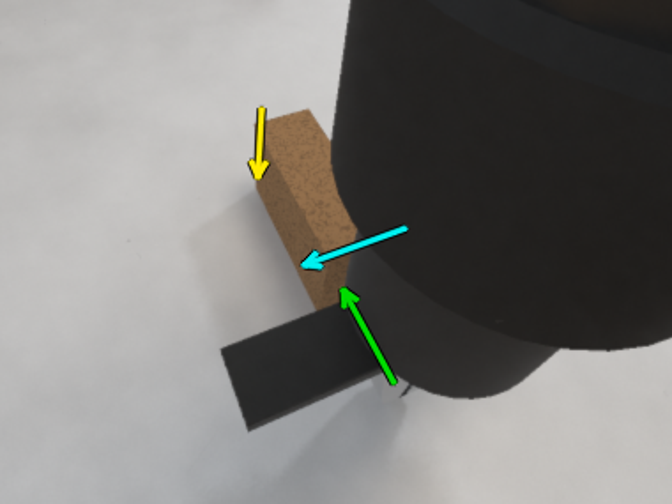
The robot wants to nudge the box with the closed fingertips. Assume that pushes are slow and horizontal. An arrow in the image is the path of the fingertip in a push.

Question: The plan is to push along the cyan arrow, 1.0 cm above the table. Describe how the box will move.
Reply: It slides, and turns clockwise by about 50° (seen from above).

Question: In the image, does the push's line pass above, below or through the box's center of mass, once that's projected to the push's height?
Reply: Below it

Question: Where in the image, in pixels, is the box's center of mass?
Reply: (313, 208)

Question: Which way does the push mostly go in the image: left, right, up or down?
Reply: left

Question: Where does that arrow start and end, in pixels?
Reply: From (404, 228) to (304, 264)
